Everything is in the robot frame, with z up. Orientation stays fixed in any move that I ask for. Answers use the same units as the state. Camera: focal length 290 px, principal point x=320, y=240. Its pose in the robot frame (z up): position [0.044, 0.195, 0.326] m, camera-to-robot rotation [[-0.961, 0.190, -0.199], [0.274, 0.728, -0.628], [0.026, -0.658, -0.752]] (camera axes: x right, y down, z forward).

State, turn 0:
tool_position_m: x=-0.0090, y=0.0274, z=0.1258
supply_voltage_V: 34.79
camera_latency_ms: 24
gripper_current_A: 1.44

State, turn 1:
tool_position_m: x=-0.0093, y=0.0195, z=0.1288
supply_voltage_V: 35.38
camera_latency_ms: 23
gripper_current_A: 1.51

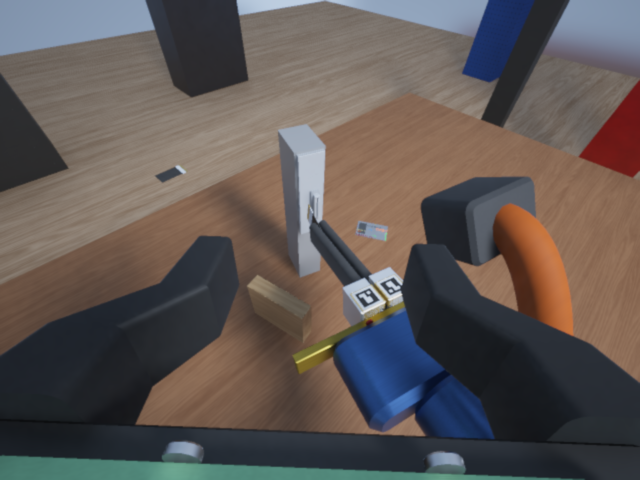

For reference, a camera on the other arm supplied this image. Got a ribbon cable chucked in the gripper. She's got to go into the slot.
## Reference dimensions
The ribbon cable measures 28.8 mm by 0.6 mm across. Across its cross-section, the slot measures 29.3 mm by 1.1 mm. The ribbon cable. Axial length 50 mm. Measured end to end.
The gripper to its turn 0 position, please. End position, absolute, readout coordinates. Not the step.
x=-0.0090, y=0.0274, z=0.1258
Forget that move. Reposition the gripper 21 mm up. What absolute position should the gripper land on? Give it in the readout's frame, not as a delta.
x=-0.0093, y=0.0195, z=0.1498
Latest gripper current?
1.51 A
